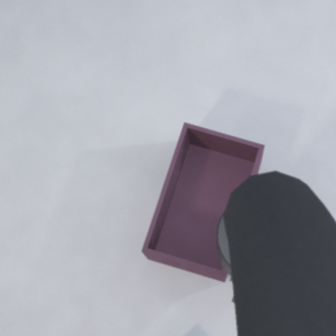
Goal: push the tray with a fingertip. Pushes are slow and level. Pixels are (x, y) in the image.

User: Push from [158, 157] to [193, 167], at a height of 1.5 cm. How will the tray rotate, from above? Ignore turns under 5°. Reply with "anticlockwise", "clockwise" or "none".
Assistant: clockwise

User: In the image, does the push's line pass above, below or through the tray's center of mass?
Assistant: Above it

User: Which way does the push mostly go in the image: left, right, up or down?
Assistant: right
